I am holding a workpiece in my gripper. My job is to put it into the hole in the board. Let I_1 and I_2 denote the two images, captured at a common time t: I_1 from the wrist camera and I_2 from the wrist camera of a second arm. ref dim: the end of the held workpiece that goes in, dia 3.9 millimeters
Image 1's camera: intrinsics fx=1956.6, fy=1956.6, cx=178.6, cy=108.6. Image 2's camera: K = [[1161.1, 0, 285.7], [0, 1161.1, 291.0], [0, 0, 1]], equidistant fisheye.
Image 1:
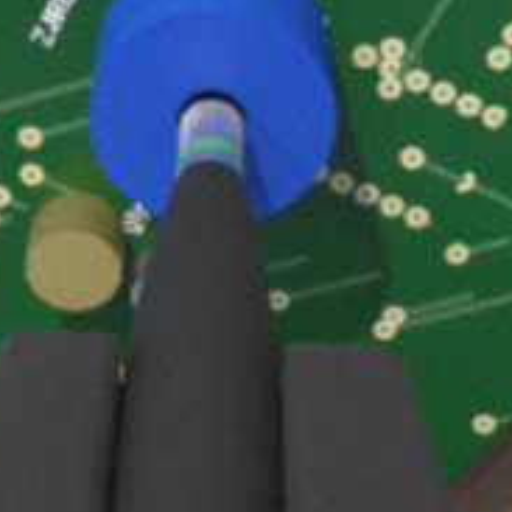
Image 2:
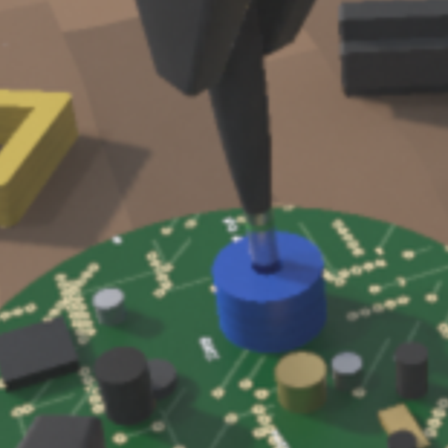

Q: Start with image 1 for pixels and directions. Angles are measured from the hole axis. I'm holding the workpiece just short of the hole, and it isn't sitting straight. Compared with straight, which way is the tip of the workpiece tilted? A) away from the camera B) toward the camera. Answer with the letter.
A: A

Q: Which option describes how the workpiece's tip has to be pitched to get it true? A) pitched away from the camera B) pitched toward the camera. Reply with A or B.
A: B
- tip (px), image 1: (212,128)
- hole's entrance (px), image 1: (212,121)
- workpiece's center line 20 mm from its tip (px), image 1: (205,291)
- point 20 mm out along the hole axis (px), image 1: (205,303)
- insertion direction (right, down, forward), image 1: [0.03, -0.48, 0.88]
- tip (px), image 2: (265,257)
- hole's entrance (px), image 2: (267,265)
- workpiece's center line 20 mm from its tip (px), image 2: (244,131)
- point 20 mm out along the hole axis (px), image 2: (254,143)
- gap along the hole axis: 1 mm
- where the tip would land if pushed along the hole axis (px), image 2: (266,264)
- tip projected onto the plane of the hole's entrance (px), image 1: (212,118)
